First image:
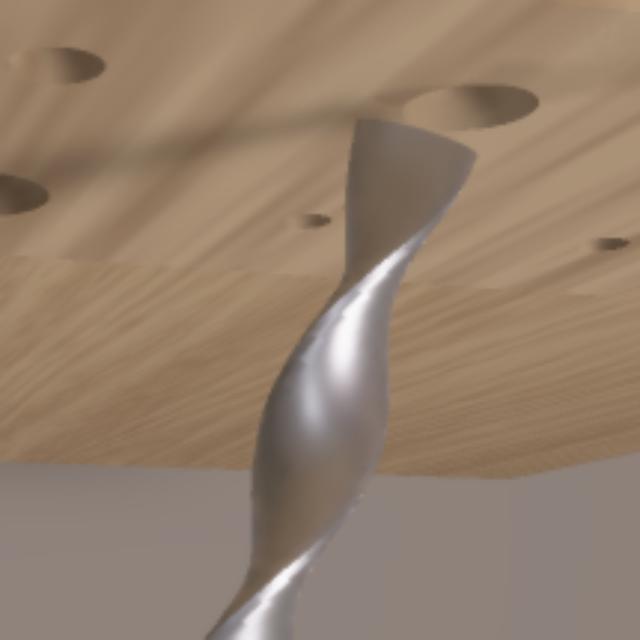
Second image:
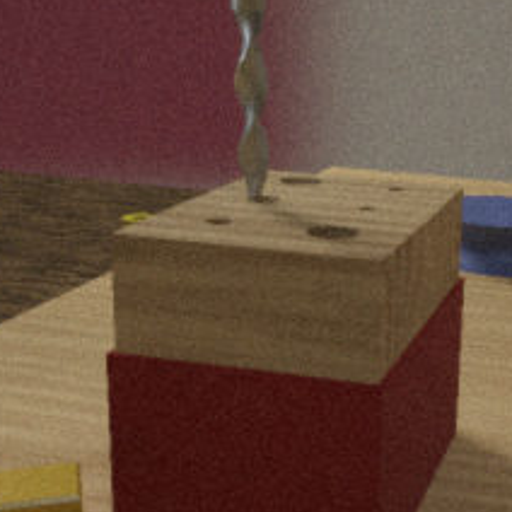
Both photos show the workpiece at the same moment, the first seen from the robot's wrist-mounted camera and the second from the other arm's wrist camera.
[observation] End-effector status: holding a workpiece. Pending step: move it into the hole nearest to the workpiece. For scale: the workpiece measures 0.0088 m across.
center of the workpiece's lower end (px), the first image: [417, 138]
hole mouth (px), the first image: [469, 108]
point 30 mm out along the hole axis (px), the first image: [477, 522]
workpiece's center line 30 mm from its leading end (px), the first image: [287, 540]
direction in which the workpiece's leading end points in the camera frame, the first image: [0.31, -0.95, 0.06]
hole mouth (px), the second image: [264, 199]
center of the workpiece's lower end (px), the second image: [254, 191]
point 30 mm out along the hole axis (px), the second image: [264, 94]
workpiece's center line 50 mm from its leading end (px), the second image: [249, 21]
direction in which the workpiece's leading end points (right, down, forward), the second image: [-0.08, 0.83, 0.54]
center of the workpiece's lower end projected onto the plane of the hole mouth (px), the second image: [254, 202]
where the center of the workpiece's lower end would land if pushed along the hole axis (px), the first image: [416, 97]
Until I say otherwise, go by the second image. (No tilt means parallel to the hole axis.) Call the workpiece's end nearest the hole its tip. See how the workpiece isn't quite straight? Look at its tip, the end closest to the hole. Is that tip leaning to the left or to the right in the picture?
Right
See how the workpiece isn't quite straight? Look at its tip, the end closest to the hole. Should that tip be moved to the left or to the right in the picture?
Left
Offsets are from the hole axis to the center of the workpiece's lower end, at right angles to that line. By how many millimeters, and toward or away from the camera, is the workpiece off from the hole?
4.0 mm toward the camera.
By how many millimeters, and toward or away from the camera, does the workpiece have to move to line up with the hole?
4.0 mm away from the camera.
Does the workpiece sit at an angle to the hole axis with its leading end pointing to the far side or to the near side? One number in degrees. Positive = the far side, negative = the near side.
18
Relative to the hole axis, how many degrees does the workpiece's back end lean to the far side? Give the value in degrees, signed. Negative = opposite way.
-18
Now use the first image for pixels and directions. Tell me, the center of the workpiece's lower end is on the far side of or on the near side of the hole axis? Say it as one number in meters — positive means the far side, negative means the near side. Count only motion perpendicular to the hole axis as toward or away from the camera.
-0.0030
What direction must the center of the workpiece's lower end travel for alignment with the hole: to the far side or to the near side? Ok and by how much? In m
far side, 0.0030 m
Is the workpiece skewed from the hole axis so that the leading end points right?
yes
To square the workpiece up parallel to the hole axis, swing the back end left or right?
right
